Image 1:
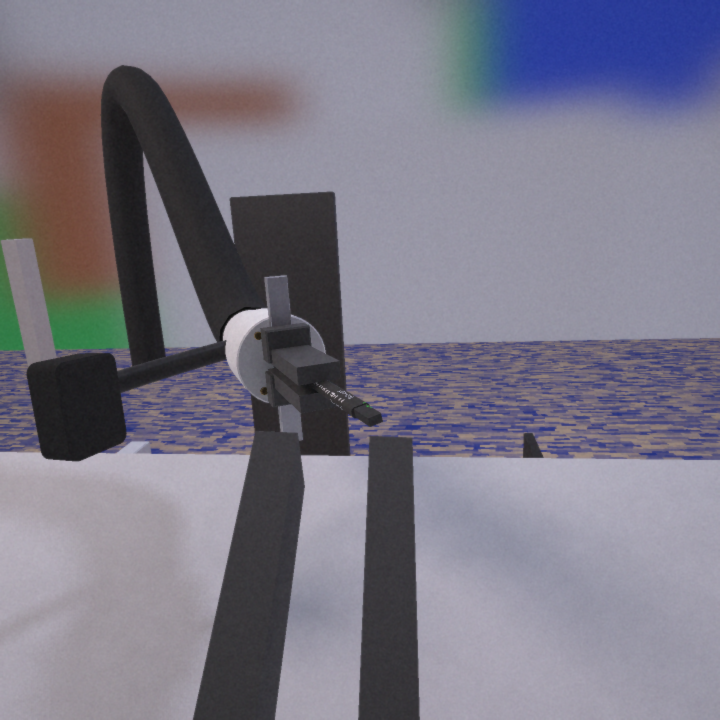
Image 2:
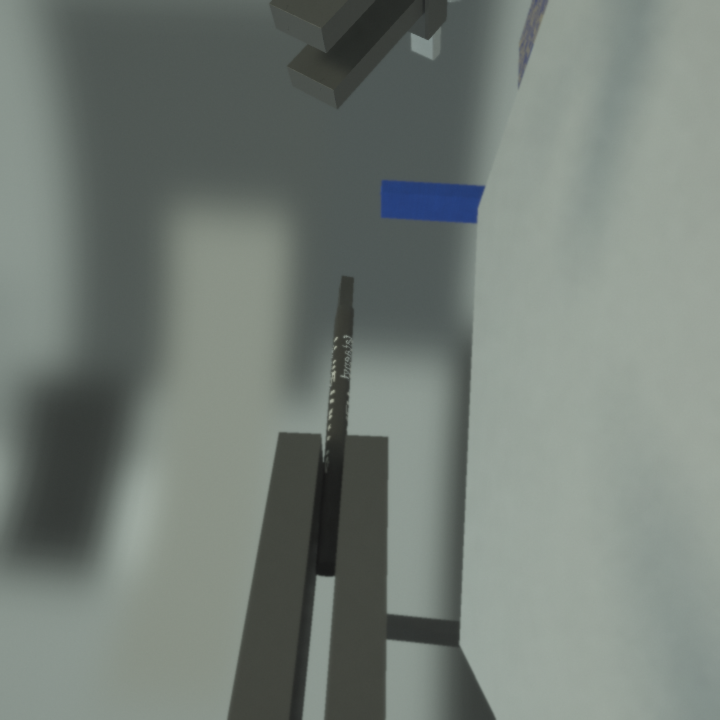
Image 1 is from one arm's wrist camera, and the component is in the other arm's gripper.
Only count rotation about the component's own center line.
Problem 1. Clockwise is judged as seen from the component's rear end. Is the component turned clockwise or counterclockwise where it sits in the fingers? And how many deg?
10° clockwise
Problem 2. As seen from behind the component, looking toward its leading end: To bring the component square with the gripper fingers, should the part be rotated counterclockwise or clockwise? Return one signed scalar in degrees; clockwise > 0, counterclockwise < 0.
-10
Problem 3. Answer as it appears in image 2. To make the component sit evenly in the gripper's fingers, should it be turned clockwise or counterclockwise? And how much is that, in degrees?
10° counterclockwise
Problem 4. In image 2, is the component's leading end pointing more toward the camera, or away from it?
Away
